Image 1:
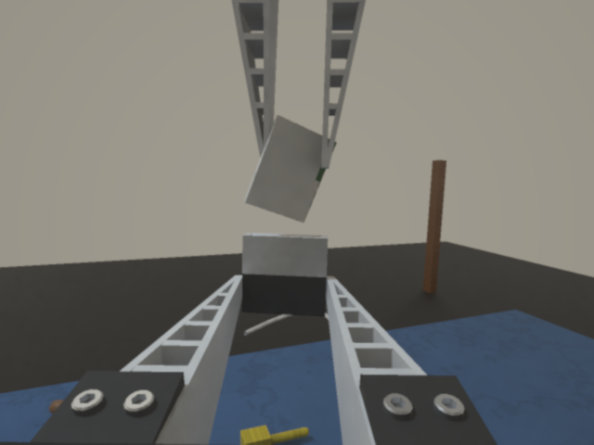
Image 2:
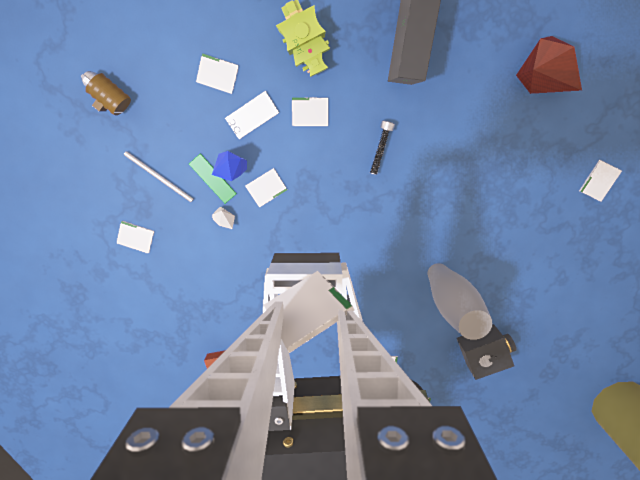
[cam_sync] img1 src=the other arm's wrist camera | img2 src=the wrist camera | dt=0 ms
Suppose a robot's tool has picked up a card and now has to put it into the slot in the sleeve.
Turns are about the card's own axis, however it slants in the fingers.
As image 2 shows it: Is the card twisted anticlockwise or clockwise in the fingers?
Anticlockwise
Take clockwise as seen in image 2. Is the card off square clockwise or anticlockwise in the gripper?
Anticlockwise
